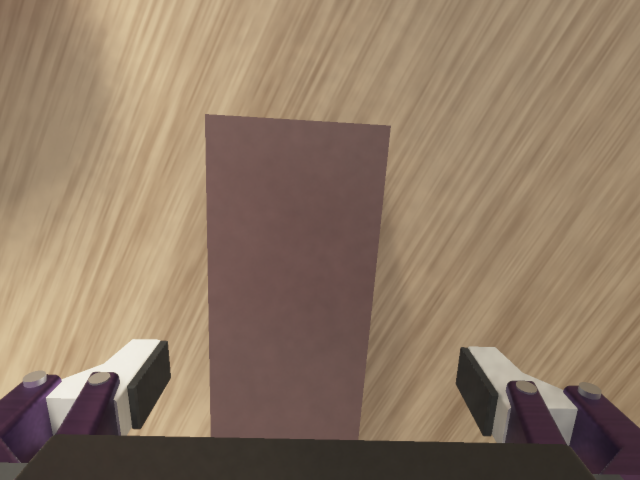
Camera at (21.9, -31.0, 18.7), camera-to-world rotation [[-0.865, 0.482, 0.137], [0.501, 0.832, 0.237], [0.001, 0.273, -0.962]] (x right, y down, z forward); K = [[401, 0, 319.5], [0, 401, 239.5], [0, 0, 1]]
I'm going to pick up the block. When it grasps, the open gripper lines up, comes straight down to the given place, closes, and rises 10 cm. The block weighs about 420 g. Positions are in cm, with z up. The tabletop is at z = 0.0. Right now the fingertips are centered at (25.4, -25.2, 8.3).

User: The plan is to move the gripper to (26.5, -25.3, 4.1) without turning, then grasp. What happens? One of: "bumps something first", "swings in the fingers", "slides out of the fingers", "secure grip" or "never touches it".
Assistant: secure grip

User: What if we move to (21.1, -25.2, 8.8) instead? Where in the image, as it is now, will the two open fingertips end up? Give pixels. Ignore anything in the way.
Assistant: (295, 297) and (609, 304)

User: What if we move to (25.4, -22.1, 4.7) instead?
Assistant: (248, 369) and (461, 374)

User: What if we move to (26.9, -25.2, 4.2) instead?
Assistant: (175, 318) and (388, 323)

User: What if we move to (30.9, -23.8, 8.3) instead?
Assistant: (58, 468) and (322, 473)
